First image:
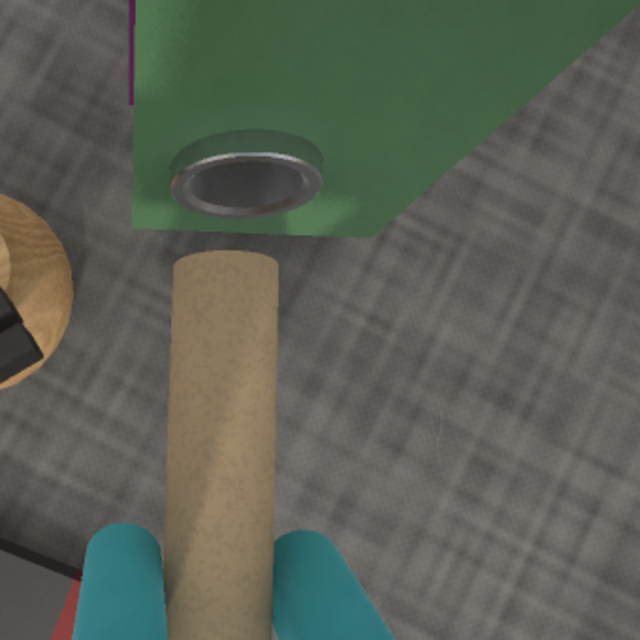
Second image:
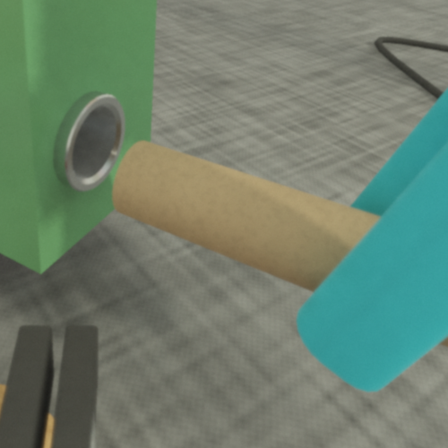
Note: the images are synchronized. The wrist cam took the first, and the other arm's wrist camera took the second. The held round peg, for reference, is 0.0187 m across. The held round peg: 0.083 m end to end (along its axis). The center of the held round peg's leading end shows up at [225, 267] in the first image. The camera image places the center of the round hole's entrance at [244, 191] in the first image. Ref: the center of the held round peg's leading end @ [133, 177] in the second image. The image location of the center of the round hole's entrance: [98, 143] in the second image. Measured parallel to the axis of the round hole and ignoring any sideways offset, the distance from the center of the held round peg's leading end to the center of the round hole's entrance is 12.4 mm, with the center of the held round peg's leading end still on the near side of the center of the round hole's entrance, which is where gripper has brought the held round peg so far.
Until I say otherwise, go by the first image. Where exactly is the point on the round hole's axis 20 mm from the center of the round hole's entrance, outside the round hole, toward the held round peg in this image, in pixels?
[241, 303]
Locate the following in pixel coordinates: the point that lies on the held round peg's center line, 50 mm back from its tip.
[217, 551]
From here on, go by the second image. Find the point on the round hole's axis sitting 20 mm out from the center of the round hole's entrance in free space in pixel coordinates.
[166, 167]
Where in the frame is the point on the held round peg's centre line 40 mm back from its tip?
[294, 235]
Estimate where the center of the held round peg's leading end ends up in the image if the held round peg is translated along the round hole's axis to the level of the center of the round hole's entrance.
[93, 162]
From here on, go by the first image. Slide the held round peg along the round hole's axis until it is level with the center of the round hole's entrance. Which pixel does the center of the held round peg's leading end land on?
[227, 200]
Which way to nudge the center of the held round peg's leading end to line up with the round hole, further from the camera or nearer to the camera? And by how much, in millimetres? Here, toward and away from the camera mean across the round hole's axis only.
Nearer, 3.8 mm
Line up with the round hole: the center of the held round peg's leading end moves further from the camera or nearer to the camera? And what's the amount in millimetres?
Nearer, 3.8 mm
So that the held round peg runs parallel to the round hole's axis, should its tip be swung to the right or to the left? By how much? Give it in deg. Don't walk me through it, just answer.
0 degrees
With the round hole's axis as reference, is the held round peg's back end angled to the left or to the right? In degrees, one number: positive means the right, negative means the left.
0
